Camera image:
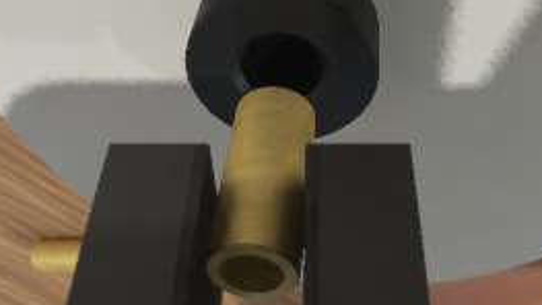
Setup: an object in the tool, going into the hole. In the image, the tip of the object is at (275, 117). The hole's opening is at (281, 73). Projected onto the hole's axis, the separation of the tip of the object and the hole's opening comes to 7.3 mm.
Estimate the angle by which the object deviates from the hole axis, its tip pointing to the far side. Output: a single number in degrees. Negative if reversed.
-1

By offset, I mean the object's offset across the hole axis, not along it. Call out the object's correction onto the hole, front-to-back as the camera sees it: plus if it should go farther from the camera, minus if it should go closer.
-1 mm

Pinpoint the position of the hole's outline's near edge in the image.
(286, 39)

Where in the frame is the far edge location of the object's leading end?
(271, 145)

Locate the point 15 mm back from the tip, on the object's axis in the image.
(260, 214)

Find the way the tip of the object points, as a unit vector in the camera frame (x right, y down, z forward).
[0.06, -0.72, 0.69]

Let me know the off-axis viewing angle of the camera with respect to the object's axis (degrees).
43

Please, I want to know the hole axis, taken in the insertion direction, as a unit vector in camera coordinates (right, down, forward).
[0.05, -0.71, 0.70]

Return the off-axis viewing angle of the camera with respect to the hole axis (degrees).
39

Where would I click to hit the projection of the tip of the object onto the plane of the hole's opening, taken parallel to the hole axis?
(281, 79)

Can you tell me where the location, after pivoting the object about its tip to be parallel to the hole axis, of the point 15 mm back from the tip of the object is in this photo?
(262, 213)

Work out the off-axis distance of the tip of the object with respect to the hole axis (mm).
1
